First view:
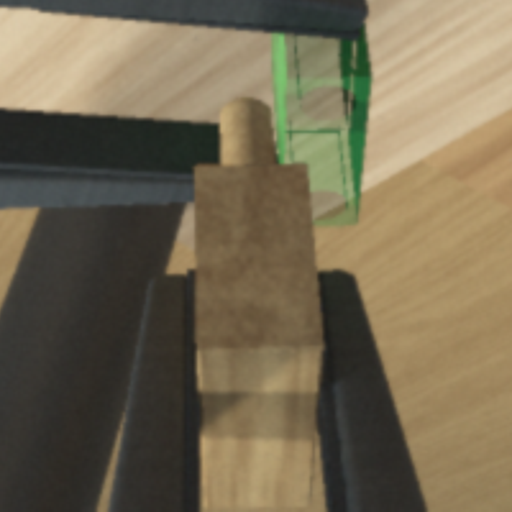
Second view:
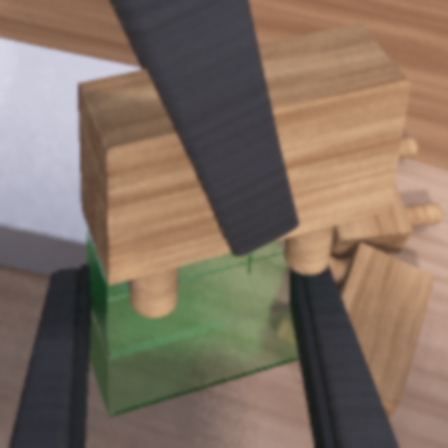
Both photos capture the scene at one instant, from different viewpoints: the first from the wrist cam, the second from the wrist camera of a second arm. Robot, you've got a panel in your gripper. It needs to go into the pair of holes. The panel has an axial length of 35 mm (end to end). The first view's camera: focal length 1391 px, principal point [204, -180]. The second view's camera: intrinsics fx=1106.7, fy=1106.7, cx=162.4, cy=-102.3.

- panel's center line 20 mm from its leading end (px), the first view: [252, 307]
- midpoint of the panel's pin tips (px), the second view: [231, 279]
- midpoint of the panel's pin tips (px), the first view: [245, 163]
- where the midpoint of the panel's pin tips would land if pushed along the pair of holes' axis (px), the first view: [245, 158]
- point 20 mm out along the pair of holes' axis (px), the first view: [338, 299]
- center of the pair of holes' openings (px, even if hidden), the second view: [205, 229]
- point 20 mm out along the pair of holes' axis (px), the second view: [209, 125]
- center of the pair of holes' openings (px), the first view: [324, 156]
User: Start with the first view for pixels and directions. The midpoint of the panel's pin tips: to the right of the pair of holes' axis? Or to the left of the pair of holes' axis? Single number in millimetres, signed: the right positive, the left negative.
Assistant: -10.2
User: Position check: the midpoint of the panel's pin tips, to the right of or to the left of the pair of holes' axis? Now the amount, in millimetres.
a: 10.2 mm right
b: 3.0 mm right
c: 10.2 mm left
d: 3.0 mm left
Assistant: c
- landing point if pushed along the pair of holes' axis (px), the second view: [231, 283]
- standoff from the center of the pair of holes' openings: 0.7 mm
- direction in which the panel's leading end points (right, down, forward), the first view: [-0.02, -0.67, 0.74]
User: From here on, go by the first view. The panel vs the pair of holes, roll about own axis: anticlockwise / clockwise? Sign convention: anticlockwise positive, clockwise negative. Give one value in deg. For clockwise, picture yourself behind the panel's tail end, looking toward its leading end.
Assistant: 0
